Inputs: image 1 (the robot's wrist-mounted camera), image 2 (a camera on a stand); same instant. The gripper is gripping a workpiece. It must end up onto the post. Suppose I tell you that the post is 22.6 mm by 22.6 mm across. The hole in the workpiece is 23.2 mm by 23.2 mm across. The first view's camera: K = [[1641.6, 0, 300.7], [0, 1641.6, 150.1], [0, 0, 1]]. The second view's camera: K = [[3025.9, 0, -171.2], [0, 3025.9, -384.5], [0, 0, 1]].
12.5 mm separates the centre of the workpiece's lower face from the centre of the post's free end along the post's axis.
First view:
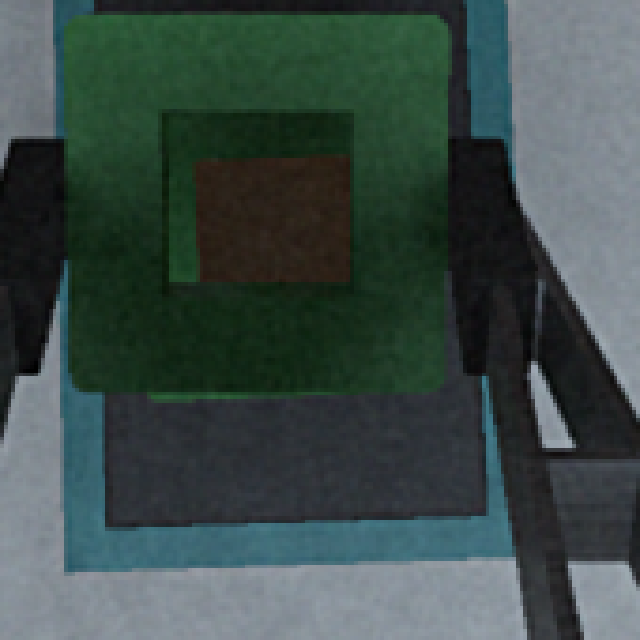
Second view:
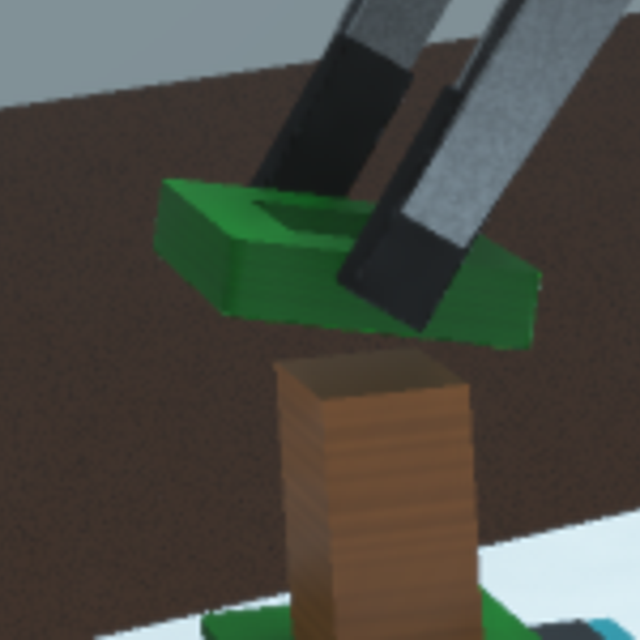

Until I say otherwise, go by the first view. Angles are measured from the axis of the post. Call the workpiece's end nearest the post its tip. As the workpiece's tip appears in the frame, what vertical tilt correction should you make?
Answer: Tip tilted down

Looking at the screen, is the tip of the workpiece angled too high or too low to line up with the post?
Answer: Too high

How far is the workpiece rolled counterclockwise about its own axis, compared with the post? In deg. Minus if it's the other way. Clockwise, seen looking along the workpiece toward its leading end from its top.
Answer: -2

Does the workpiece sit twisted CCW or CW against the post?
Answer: It sits twisted 2° CW.

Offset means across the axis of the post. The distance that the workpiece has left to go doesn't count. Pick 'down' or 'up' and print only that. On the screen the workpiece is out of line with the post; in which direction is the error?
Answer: up

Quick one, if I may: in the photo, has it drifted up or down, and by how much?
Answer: Up, 6 mm

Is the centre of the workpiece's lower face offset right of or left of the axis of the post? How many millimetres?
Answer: Left, 2 mm

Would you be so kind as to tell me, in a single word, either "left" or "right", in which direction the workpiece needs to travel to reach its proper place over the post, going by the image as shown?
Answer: right

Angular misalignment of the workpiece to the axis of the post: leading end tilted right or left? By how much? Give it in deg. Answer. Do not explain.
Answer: 0°
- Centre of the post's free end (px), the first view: (280,241)
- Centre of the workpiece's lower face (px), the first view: (259,193)
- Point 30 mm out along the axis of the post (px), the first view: (275,231)
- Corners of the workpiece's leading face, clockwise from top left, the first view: (75,12), (441,12), (438,370), (81,370)
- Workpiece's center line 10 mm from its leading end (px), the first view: (257,204)
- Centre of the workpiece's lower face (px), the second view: (333,297)
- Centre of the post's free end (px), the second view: (370,372)
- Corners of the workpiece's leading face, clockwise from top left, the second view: (149,247), (432,280), (535,351), (223,316)
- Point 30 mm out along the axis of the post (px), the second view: (358,175)
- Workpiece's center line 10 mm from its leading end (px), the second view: (342,231)
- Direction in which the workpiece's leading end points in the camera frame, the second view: [-0.14, 0.99, -0.01]
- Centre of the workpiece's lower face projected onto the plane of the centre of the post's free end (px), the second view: (338,380)
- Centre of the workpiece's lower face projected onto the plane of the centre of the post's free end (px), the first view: (262,200)
